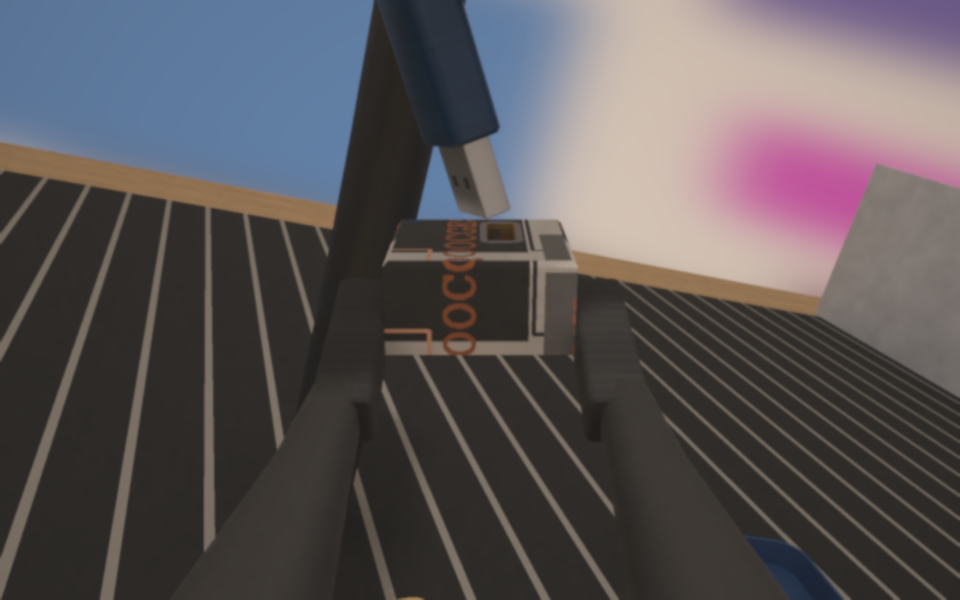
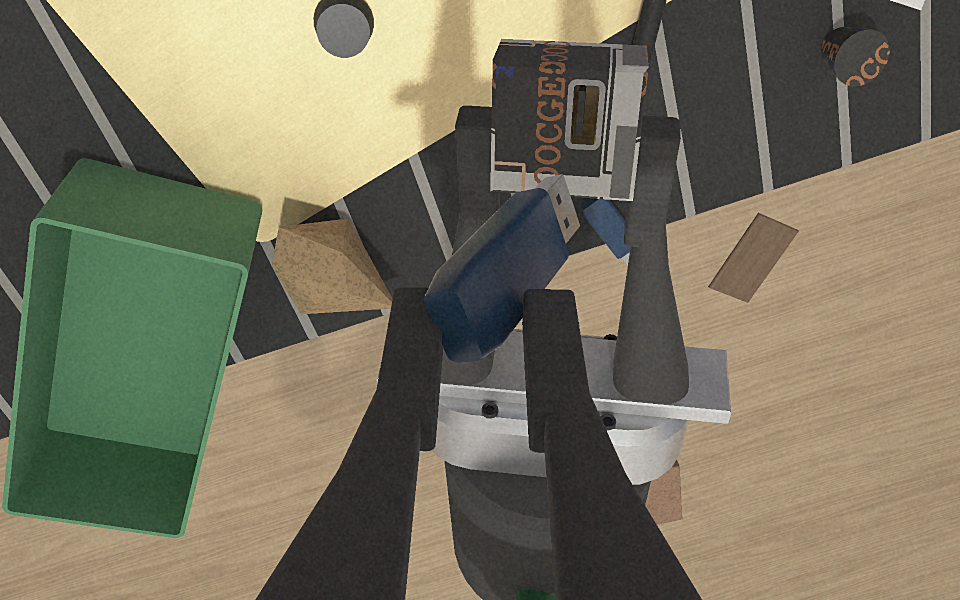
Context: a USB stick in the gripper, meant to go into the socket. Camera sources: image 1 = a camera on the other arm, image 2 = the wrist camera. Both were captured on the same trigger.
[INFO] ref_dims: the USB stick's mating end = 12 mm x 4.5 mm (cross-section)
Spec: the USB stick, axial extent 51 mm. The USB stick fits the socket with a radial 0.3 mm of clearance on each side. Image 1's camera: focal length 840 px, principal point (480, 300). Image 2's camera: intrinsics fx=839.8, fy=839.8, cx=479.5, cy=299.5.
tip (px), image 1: (484, 211)
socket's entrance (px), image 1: (500, 231)
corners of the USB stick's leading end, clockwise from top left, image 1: (458, 212), (483, 202), (511, 209), (485, 220)
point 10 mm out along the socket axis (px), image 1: (501, 176)
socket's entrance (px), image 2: (584, 115)
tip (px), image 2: (562, 201)
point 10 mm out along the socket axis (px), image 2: (582, 133)
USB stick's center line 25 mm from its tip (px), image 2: (515, 255)
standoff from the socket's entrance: 8 mm
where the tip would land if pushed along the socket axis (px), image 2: (564, 186)
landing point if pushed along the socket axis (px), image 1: (484, 256)

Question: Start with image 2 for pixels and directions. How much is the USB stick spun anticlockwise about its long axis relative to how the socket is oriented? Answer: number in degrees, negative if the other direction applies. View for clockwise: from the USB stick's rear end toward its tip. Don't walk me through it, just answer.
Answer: 22

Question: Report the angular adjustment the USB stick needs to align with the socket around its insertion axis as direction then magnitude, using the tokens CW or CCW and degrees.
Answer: CW 22

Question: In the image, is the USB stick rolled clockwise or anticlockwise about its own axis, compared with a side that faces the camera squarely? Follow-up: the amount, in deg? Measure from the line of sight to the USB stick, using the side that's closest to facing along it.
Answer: 34° clockwise

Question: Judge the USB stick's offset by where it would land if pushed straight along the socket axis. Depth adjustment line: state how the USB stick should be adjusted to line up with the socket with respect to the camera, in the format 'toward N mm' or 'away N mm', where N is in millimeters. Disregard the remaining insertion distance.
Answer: toward 16 mm

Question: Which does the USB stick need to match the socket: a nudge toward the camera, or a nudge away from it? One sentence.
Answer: It needs a nudge toward the camera.

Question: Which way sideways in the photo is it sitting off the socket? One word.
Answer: left

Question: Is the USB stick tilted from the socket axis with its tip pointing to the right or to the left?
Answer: right

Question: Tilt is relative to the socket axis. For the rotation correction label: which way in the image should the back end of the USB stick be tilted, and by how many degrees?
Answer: Right, 17°

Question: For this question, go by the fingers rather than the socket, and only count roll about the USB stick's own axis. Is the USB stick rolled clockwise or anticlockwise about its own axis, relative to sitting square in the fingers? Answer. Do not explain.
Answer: anticlockwise
